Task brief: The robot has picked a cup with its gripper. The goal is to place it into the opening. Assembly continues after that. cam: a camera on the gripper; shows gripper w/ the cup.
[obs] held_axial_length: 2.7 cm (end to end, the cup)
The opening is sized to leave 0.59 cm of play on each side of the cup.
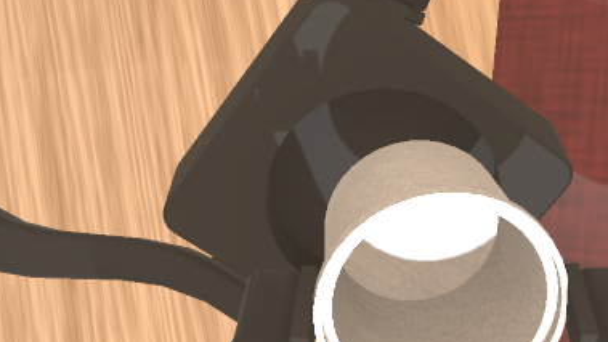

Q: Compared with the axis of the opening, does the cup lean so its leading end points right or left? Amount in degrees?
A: left, 5 degrees
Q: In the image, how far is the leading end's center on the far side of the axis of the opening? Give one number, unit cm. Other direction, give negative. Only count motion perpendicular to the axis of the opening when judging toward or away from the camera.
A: -0.31
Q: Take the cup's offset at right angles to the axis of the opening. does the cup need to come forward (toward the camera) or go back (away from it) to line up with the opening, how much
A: back, 3.1 mm
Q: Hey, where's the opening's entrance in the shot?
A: (384, 200)
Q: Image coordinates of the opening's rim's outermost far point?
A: (395, 302)
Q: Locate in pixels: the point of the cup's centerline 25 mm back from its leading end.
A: (441, 304)
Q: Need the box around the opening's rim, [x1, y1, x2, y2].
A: [265, 88, 501, 303]
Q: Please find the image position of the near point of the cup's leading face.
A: (406, 141)
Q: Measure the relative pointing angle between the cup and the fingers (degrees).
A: 8 degrees
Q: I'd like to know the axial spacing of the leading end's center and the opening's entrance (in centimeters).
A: 1.64 cm
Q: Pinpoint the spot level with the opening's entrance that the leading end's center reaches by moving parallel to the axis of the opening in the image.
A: (409, 180)
